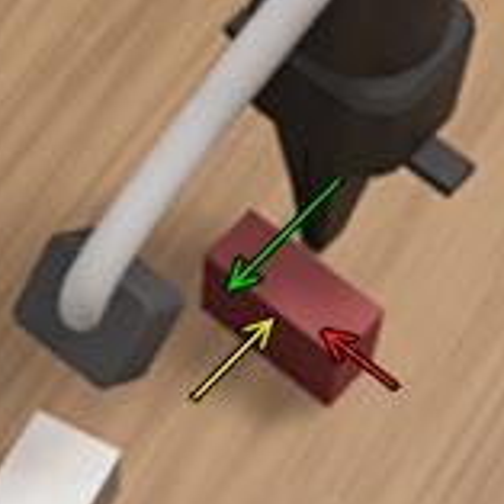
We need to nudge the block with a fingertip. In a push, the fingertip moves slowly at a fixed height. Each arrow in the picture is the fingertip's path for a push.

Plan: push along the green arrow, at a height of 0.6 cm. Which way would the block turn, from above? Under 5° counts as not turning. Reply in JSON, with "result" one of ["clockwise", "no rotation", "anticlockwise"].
{"result": "anticlockwise"}
